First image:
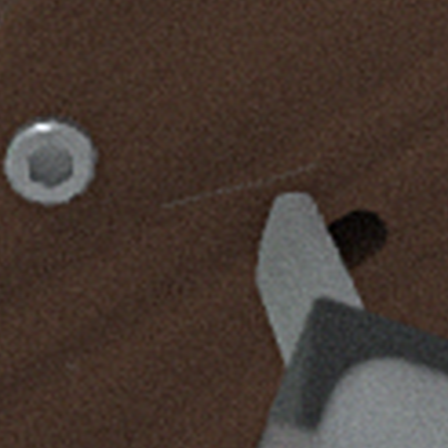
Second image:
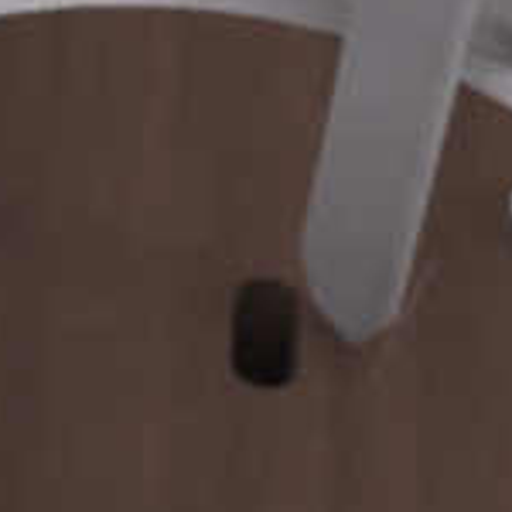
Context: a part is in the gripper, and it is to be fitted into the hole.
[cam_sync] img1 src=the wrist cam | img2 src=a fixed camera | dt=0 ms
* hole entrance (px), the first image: (329, 253)
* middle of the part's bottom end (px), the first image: (277, 223)
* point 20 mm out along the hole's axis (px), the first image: (355, 381)
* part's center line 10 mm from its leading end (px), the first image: (298, 274)
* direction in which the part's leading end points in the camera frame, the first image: [-0.23, -0.20, 0.95]
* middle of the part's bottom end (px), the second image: (340, 315)
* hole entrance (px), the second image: (266, 332)
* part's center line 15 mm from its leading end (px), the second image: (375, 163)
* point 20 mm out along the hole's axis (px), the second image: (309, 102)
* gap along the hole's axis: 0.4 mm
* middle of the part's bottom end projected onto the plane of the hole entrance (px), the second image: (339, 319)
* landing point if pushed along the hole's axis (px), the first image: (277, 221)

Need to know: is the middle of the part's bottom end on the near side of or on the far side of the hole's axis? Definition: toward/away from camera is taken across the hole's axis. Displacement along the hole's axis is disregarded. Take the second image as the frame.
far side

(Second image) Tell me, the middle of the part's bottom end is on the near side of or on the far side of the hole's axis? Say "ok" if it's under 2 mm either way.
far side

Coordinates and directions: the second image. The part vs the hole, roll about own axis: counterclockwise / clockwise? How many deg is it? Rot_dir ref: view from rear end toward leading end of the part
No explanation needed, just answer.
39° counterclockwise

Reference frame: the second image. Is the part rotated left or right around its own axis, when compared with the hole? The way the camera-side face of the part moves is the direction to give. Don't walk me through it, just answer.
right

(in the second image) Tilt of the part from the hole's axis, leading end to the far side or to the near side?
far side
